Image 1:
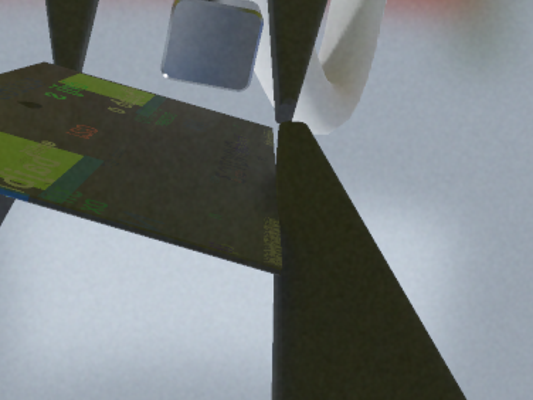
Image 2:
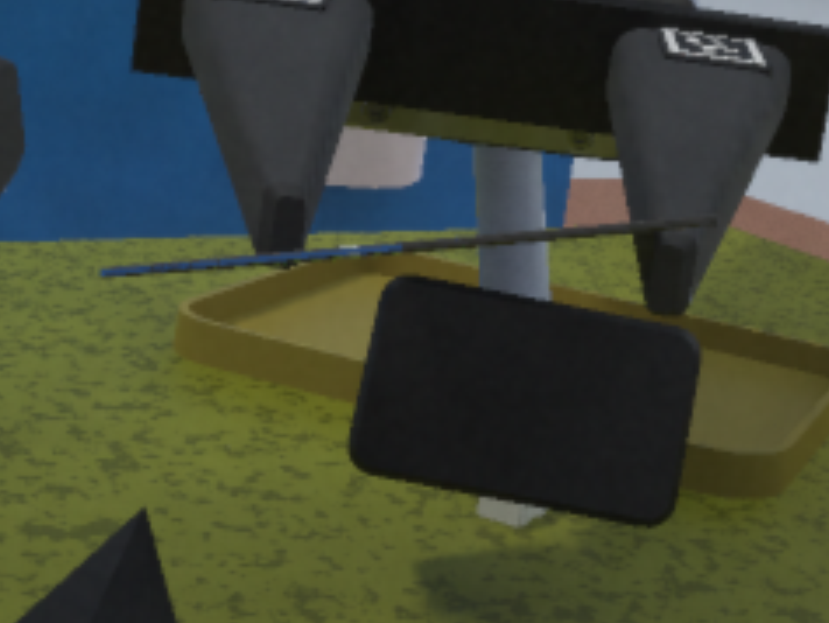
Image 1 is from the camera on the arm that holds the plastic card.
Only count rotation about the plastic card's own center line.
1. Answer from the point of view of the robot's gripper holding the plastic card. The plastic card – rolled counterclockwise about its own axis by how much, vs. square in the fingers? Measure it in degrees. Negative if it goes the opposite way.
-12
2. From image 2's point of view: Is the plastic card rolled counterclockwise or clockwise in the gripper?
counterclockwise
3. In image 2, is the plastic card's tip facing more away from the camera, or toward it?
toward
